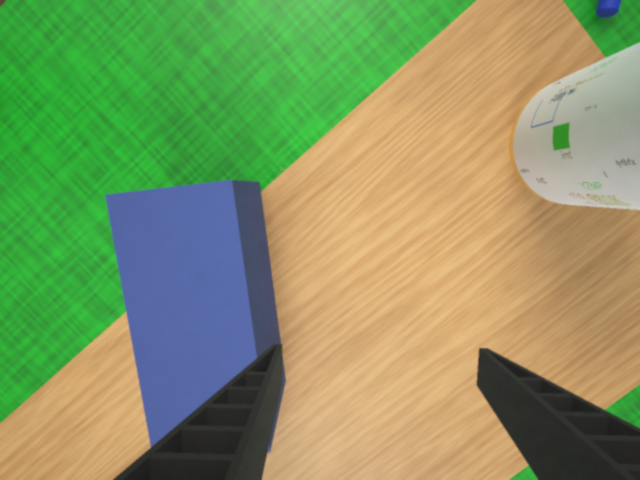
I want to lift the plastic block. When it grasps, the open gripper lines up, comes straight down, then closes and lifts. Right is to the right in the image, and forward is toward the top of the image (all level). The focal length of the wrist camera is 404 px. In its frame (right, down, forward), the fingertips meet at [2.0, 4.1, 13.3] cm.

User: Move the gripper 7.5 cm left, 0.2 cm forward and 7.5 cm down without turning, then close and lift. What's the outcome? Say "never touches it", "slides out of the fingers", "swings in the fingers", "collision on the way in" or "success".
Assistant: success

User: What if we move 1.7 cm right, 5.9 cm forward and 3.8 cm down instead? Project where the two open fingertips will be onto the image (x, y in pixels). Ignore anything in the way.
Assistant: [332, 183] and [492, 185]

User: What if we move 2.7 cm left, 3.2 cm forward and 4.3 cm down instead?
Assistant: [229, 247] and [380, 249]
